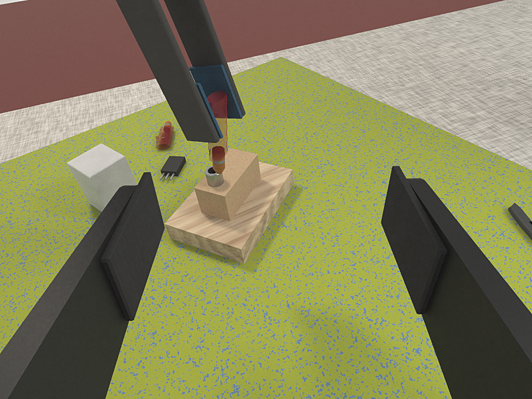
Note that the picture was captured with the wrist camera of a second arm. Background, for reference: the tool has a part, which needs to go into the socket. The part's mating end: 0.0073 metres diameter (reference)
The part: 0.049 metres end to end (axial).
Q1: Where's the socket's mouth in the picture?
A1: (213, 170)
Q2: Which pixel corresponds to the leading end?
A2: (219, 172)
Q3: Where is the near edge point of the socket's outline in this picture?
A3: (213, 173)
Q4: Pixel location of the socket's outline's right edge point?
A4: (218, 169)
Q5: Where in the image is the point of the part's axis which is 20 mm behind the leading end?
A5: (218, 144)
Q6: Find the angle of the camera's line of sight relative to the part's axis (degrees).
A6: 51.0
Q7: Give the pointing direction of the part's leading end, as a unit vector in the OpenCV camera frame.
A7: [-0.07, 0.73, 0.68]
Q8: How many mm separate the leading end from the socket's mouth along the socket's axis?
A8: 27 mm
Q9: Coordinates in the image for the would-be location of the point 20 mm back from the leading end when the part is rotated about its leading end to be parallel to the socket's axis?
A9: (213, 144)
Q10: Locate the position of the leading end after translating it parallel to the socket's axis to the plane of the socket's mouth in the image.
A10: (226, 204)
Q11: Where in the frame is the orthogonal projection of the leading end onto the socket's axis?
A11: (205, 139)
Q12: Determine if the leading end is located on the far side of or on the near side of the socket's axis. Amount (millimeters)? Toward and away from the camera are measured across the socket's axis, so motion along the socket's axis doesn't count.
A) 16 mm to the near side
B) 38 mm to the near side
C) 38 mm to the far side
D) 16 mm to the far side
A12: B
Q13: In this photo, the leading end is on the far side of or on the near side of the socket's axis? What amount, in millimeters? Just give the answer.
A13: 38 mm to the near side
